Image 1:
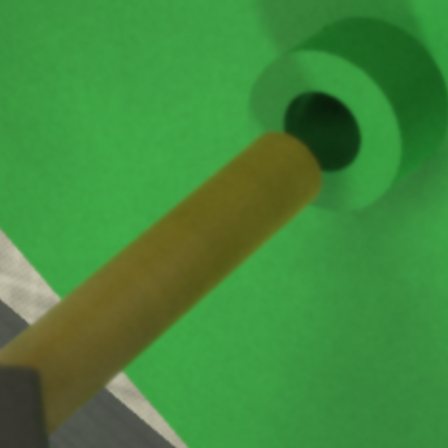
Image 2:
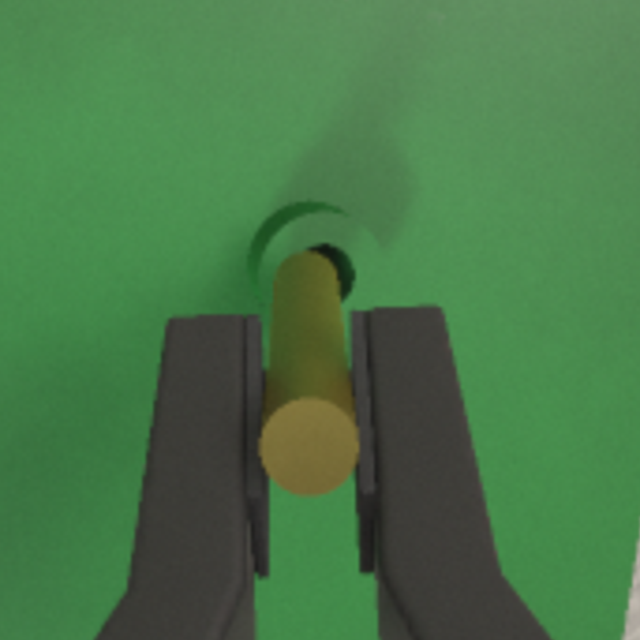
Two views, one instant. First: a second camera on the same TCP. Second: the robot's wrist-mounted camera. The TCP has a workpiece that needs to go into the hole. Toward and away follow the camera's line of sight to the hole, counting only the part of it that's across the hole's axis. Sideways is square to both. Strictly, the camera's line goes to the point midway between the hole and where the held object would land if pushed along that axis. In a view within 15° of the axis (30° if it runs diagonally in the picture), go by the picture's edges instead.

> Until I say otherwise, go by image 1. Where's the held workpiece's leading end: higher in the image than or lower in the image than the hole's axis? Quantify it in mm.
lower, 0.7 mm

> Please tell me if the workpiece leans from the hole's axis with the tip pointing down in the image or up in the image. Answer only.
up

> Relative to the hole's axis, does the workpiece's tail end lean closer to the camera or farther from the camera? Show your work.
If it were straight, the workpiece would be seen about 37° from end-on
It's seen about 46° from end-on
Its tail end leans 46 - 37 = 9° farther from the camera, so its tip points closer to the camera
=> farther

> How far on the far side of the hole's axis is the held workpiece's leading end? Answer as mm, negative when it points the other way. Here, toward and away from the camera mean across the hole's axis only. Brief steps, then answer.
Image 1: tip at (285, 168), hole at (321, 131)
Image 2: tip at (305, 283), hole at (322, 276)
Let g be the gap along the axis, d the offset away from image 1's camera, and s the offset downward in image 1
s ≈ 0.7 mm
In image 1 it looks 4.0 mm out along the axis: 0.59 g + 0.81 d = 4.0
In image 2 it looks -0.8 mm out along the axis: 0.24 g - 0.86 d + 0.45 s = -0.8
Solving: g = 3.6 mm, d = 2.3 mm
=> 2.3
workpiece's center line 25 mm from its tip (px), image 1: (89, 336)
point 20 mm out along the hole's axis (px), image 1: (187, 228)
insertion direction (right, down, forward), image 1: [0.63, -0.31, 0.71]
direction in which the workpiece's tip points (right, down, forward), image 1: [0.67, -0.43, 0.61]
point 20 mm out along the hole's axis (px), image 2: (361, 314)
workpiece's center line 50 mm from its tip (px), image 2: (308, 419)
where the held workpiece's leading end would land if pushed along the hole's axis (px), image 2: (300, 277)
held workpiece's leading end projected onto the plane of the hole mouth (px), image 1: (308, 152)
